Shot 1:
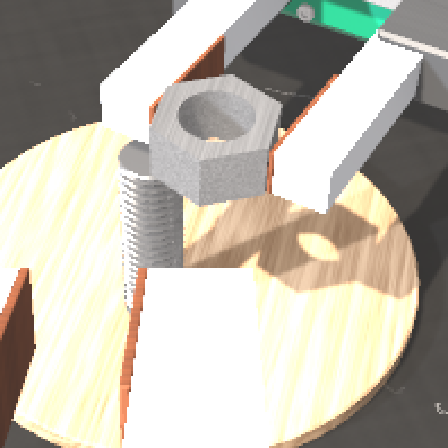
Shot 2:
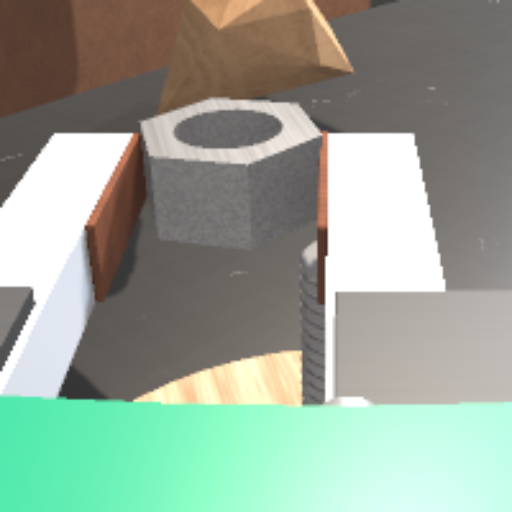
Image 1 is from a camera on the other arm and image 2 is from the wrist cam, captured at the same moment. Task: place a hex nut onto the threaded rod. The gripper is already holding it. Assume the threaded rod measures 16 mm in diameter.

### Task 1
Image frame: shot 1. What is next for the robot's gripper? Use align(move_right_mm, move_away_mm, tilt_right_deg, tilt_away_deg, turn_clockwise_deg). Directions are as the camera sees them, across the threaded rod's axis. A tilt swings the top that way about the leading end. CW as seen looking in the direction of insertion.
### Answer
align(-14.6, 11.1, 0, 1, 0)

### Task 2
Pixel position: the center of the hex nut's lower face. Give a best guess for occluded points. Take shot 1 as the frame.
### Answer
(214, 163)

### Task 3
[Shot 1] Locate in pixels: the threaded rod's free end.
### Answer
(150, 156)

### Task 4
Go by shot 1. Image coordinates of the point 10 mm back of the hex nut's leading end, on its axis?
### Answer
(216, 128)

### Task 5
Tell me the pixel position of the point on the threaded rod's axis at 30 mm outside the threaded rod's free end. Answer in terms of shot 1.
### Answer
(148, 48)

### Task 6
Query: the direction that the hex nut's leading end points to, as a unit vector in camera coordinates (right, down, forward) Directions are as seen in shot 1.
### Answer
[-0.03, 0.64, 0.77]

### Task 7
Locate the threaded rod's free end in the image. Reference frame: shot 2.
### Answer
(348, 256)

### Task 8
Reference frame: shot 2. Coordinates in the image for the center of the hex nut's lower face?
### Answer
(232, 208)

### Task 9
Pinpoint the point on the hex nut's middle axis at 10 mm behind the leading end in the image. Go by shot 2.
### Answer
(229, 149)

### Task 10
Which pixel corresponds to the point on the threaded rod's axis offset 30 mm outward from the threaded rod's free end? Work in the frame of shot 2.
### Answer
(349, 77)

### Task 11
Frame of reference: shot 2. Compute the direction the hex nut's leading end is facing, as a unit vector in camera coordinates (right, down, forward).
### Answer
[0.01, 0.91, 0.41]

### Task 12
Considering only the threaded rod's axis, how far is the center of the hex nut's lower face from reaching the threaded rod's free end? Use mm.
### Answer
8 mm

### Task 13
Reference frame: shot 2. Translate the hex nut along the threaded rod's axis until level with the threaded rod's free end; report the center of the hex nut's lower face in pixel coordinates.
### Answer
(235, 249)

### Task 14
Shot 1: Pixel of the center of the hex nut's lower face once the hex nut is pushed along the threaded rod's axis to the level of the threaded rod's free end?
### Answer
(213, 188)
